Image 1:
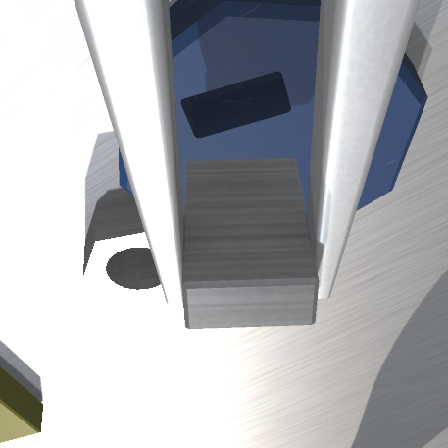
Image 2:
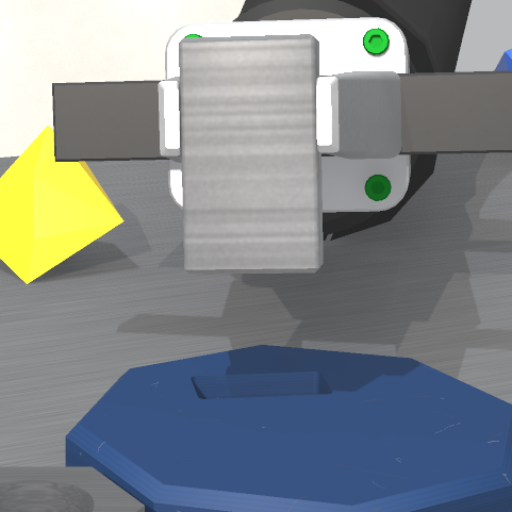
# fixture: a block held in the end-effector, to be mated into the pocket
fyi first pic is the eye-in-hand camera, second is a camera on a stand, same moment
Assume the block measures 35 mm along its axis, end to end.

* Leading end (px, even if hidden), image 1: (241, 179)
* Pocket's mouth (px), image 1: (236, 105)
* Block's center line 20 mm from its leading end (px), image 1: (246, 245)
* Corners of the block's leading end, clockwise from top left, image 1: (189, 161), (291, 159), (289, 196), (192, 199)
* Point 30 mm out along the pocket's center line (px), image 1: (253, 211)
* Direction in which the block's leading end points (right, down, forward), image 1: [-0.05, -0.64, 0.76]
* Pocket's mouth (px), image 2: (260, 384)
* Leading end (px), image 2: (254, 270)
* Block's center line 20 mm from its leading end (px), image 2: (251, 138)
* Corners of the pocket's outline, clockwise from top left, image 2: (189, 376), (319, 371), (333, 393), (199, 399)
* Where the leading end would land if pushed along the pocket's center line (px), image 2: (252, 389)
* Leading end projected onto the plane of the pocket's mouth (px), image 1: (231, 115)
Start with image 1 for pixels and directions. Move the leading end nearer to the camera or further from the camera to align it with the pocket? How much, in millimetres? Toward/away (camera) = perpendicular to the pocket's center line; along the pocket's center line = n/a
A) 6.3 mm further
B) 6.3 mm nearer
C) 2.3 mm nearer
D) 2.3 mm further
C
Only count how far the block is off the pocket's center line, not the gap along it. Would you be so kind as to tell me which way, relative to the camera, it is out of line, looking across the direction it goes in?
Away from the camera
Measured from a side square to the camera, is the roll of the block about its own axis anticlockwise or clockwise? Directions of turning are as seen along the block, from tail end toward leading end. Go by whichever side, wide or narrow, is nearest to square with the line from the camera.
Clockwise
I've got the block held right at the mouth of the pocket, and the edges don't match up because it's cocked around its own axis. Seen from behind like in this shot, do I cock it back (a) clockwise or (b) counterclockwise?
b
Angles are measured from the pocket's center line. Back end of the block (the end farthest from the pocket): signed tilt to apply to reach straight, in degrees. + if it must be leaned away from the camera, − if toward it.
10°
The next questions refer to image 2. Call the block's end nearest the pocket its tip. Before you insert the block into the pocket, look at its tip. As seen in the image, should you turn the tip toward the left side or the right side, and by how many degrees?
The left side, 2 degrees
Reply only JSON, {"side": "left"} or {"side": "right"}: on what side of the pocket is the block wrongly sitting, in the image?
{"side": "left"}
